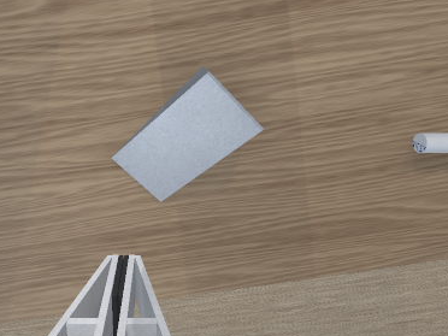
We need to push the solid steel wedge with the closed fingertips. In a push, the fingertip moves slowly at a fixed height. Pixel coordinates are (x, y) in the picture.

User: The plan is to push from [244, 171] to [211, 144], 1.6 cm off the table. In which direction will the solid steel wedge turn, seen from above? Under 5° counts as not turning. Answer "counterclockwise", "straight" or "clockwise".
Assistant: straight
